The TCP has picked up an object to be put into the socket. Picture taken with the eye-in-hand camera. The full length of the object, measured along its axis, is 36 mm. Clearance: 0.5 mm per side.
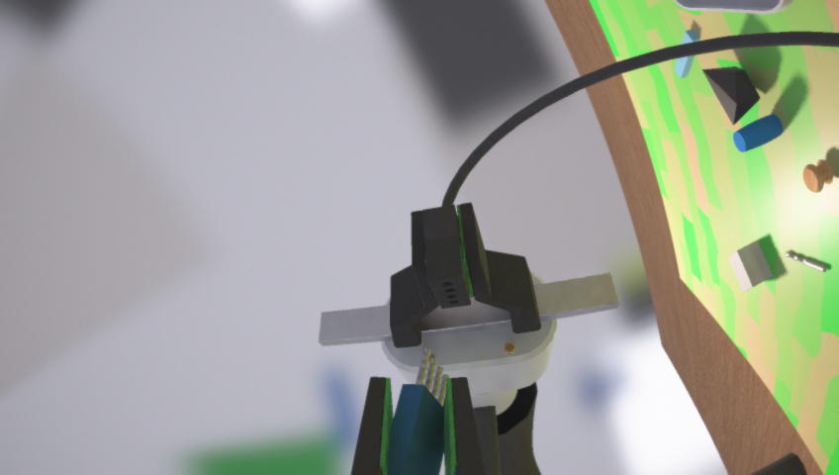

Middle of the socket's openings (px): (451, 293)
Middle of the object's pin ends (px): (437, 363)
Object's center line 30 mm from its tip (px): (413, 464)
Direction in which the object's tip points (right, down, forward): [0.22, -0.70, 0.68]
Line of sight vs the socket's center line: 68 deg
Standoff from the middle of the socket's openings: 22.0 mm
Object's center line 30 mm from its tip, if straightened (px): (444, 469)
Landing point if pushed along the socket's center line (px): (432, 292)
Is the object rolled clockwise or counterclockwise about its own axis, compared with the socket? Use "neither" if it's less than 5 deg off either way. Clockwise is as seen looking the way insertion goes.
Counterclockwise
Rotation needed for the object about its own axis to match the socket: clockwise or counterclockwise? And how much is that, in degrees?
Clockwise, 12 deg
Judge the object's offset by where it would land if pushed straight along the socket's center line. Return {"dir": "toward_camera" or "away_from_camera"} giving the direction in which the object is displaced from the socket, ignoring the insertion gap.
{"dir": "toward_camera"}
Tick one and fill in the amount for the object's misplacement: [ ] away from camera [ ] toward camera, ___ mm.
Toward camera, 2.6 mm
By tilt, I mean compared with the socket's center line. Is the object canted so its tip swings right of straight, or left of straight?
Right
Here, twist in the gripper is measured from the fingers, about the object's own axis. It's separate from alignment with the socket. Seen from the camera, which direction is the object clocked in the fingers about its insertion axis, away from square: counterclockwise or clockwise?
counterclockwise
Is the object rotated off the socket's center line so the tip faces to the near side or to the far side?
Far side
